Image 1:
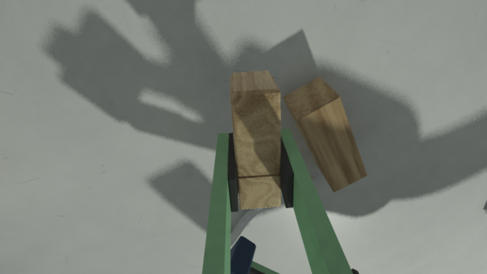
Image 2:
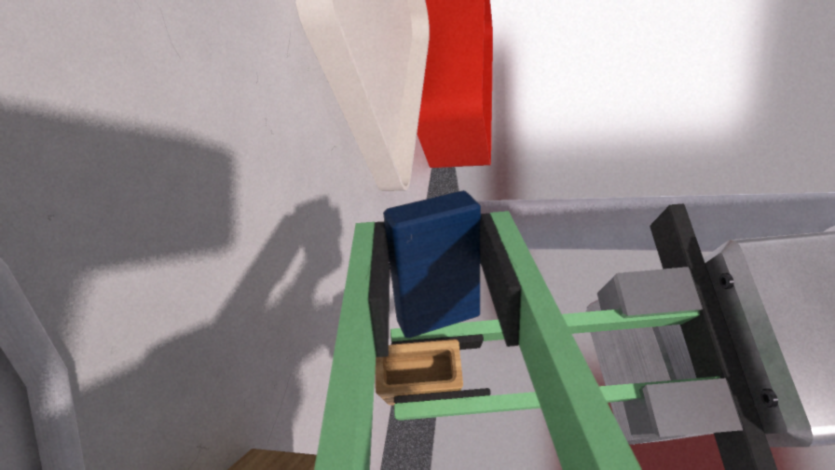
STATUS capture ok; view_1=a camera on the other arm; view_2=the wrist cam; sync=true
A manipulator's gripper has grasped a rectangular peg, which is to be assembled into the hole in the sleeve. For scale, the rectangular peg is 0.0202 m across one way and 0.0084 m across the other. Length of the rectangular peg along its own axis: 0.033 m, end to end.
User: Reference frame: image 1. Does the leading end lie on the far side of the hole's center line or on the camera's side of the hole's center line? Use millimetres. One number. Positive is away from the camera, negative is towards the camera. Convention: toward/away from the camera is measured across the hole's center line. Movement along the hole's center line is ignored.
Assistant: -6.6
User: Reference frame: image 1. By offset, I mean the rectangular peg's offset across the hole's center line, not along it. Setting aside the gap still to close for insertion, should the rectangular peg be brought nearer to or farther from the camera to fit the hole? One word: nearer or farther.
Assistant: farther
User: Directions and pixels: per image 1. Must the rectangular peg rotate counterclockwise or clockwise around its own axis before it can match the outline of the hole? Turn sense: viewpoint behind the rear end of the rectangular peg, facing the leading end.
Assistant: Clockwise
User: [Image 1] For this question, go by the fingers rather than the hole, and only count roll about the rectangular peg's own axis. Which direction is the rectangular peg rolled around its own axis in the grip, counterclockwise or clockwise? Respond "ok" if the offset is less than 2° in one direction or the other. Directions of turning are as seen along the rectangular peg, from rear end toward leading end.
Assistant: Counterclockwise
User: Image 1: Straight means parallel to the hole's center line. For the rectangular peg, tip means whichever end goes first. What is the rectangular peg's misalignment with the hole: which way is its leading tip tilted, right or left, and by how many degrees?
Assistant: Right, 32.7 degrees
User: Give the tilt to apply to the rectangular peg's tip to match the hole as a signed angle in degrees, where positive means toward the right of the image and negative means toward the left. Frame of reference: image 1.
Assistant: -32.7°
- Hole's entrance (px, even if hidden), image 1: (257, 186)
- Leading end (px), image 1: (244, 254)
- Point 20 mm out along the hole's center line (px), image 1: (259, 226)
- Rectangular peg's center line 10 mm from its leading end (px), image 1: (232, 270)
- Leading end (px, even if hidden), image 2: (438, 318)
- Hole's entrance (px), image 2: (417, 366)
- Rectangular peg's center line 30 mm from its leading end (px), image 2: (432, 216)
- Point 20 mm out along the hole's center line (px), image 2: (415, 354)
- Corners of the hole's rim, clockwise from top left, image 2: (382, 353), (451, 348), (454, 379), (383, 385)
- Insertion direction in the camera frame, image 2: [0.02, 0.42, 0.91]
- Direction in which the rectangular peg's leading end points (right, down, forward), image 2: [0.07, 0.84, 0.54]
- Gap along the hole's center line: 28.3 mm
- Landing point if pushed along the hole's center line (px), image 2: (437, 341)
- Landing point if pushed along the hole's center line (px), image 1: (239, 198)
